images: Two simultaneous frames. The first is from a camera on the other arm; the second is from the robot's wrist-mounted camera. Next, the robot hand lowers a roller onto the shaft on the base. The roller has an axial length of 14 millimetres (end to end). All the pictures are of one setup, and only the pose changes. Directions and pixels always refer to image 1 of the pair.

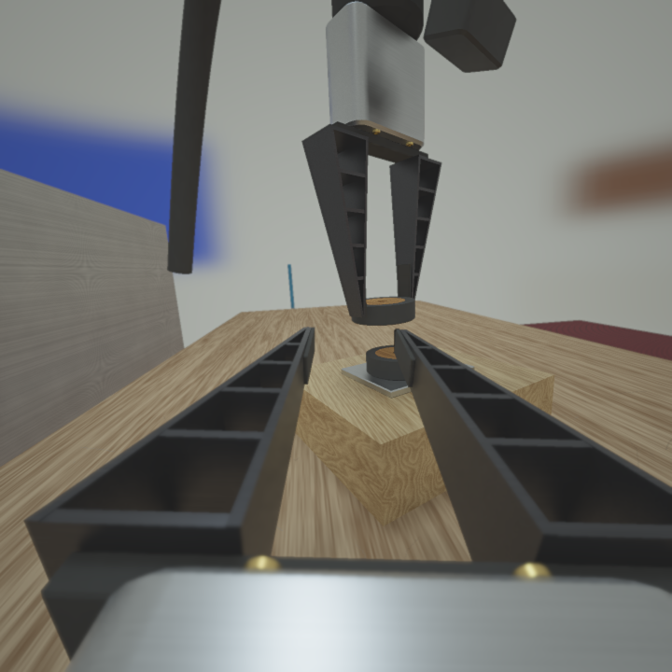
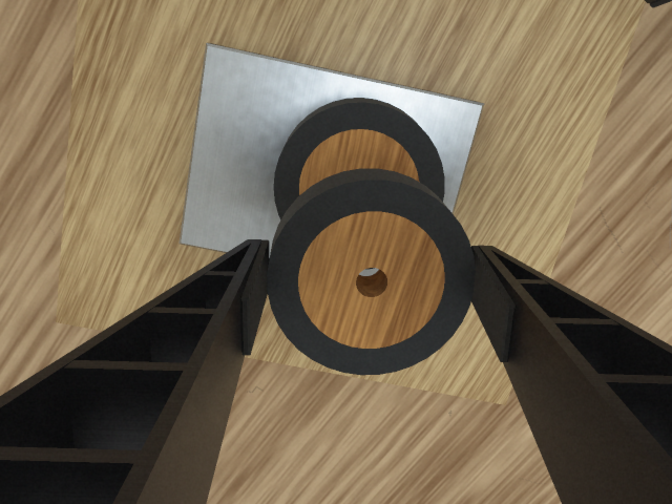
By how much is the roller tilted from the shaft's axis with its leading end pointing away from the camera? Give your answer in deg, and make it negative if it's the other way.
+2
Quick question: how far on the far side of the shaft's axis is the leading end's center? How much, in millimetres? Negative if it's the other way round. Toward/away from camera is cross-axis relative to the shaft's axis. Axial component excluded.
+7.1

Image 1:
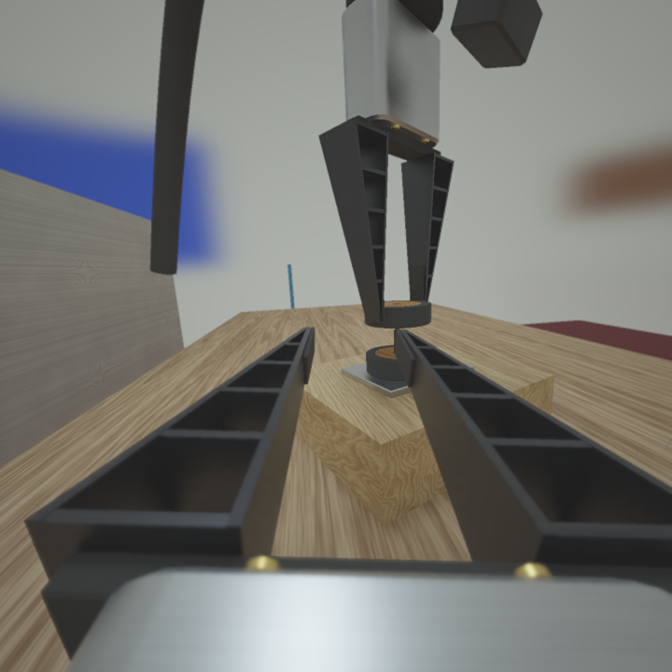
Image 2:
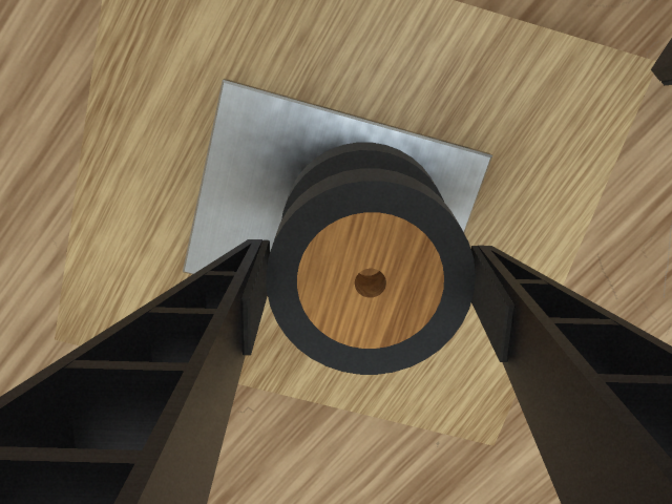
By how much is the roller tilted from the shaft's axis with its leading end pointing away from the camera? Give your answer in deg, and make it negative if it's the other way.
0
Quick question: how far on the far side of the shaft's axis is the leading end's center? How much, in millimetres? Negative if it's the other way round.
0.0

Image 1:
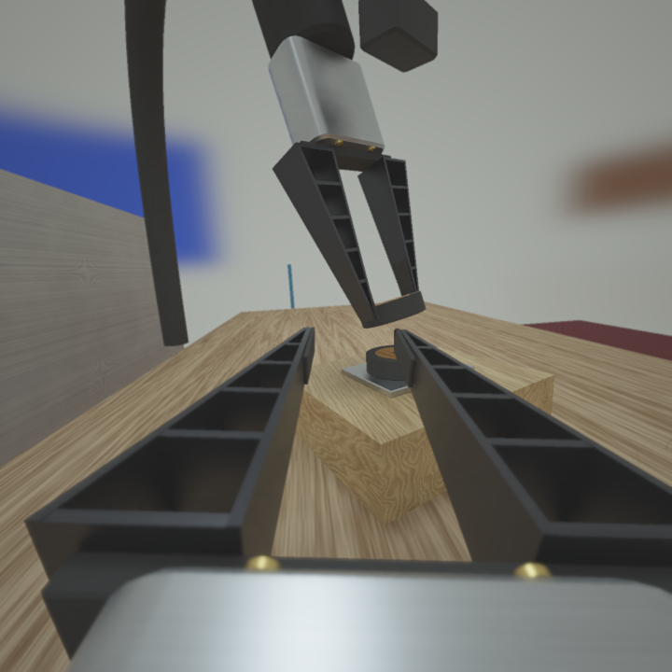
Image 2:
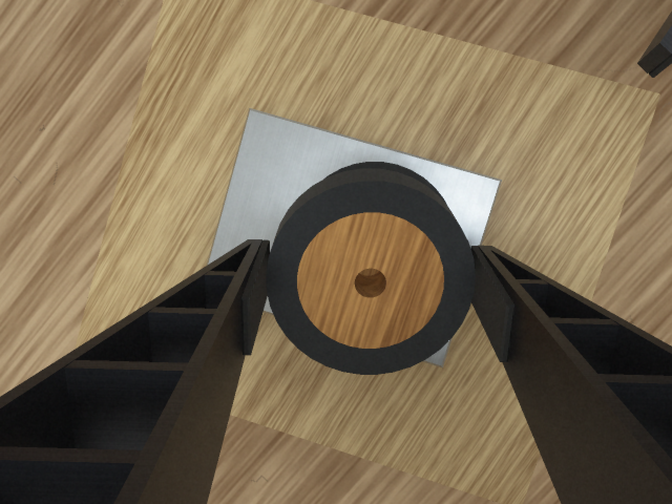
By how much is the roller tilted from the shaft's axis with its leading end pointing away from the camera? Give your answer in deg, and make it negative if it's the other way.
-4
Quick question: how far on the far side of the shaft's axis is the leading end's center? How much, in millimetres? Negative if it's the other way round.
+1.7

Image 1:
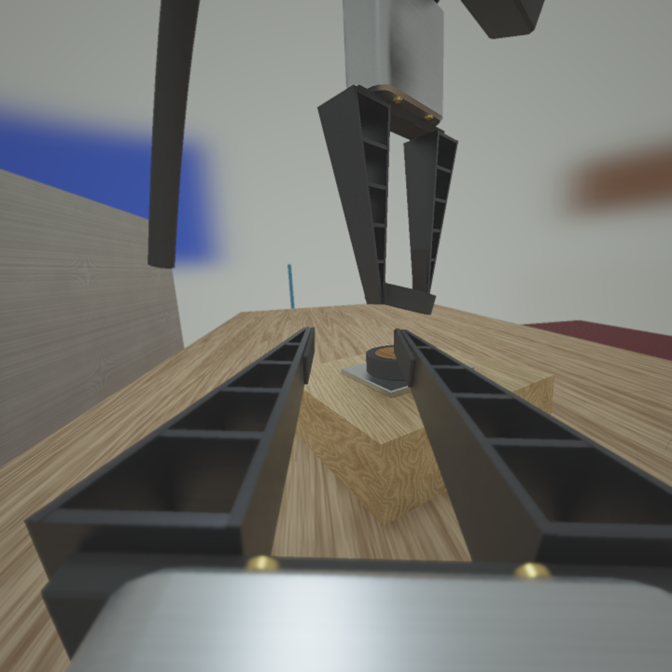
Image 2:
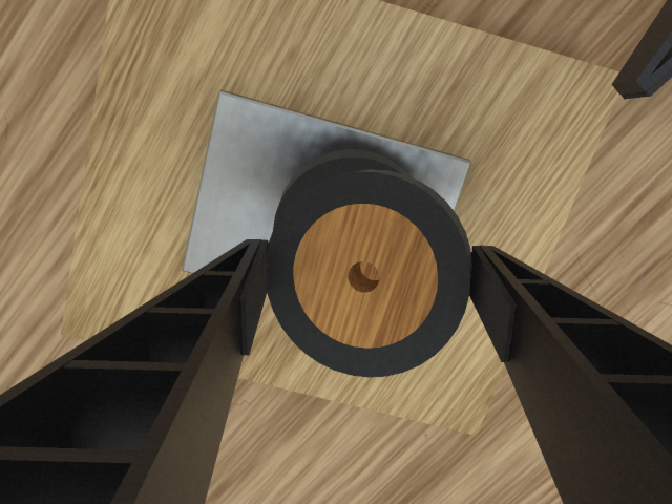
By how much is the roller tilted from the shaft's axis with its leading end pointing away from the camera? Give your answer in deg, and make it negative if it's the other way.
-6
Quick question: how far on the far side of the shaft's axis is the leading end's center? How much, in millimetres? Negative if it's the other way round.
-6.1
